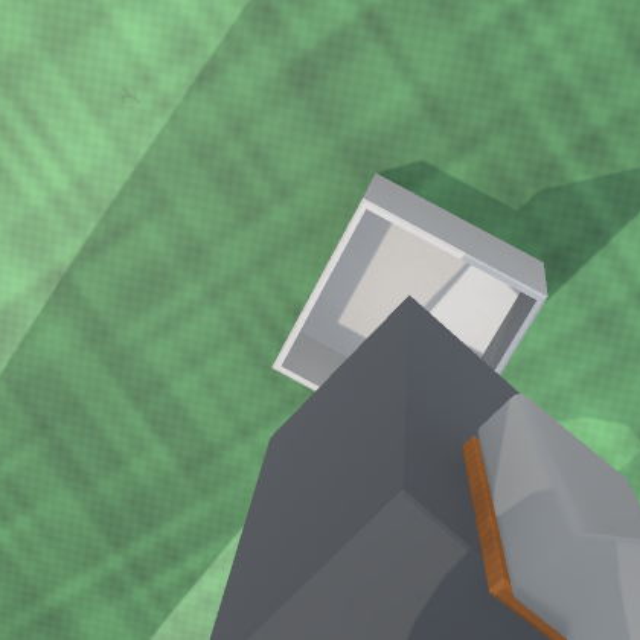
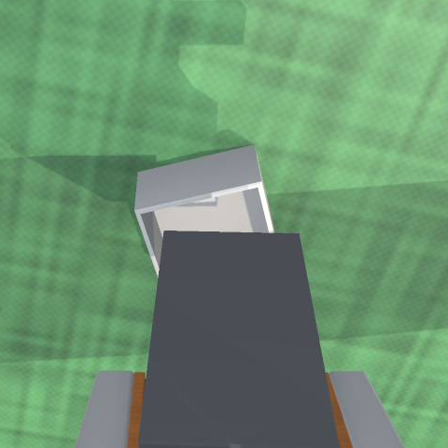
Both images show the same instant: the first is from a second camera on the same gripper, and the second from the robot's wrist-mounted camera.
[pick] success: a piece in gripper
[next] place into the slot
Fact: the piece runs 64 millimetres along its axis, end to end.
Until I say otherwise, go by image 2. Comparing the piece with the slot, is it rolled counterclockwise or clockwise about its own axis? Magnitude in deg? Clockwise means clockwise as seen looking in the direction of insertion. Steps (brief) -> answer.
Across its tip, its midline runs from (164, 284) to (294, 288)
Matched to the slot, that would run from (166, 297) to (293, 274)
So it's rolled about 15° clockwise
Answer: clockwise, 15 degrees

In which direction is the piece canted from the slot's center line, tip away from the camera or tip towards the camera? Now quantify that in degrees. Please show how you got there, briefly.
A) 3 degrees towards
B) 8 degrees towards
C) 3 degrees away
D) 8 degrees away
Tip at (229, 286)
30 mm back along its center line: (231, 372)
If it were straight, that would be at (238, 377)
The difference has a component of 5.2 px towards the camera
At about 3.6 px/mm, that's 5.2 / 3.6 = 1.4 mm
Its tail end leans asin(1.4 / 30) = 3° that way, so its tip points away from the camera
Answer: C

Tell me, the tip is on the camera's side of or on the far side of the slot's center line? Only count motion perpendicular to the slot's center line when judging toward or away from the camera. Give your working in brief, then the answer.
Image 2: tip at (229, 286), slot at (212, 248)
Image 1: tip at (415, 434), slot at (405, 334)
Let g be the gap along the axis, d the offset away from image 2's camera, and s the offset to the right in image 2
s ≈ 3.4 mm
In image 2 it looks 9.2 mm out along the axis: 0.58 g + 0.82 d - 0.01 s = 9.2
In image 1 it looks 4.8 mm across the axis (right is positive): -0.91 d - 0.42 s = 4.8
Solving: g = 25.6 mm, d = -6.8 mm
Answer: camera's side

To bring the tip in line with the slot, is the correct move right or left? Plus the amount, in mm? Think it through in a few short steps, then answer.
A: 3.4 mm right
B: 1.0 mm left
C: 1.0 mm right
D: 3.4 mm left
Tip at (229, 286), slot at (212, 248)
Gap along the axis ≈ 25.6 mm
Pushed straight in, it lands at (223, 227)
Its miss has a component of 12.6 px right
Scale that way ≈ 3.7 px/mm
Offset = 12.6 / 3.7 = 3.4 mm
Answer: D

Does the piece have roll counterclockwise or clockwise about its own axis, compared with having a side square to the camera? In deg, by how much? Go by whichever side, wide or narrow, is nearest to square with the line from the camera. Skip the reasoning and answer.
clockwise, 3 degrees
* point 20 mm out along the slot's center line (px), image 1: (395, 376)
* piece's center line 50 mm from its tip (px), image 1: (413, 618)
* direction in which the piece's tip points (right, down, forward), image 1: [0.09, -0.24, 0.97]
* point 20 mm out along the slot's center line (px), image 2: (215, 294)
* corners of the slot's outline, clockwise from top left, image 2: (140, 214), (257, 187), (281, 282), (171, 304)
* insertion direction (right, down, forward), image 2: [0.02, -0.51, 0.86]
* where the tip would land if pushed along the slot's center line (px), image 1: (425, 372)
